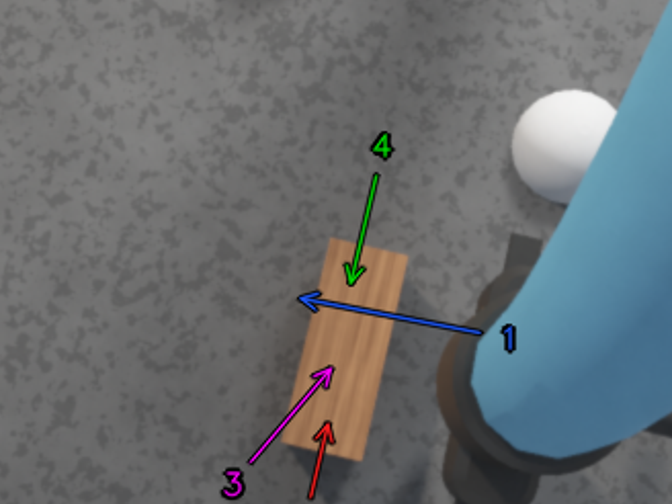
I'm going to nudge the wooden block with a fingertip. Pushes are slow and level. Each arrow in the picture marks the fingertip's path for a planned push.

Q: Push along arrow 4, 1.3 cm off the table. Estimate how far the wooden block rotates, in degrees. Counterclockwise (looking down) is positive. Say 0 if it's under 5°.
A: 0
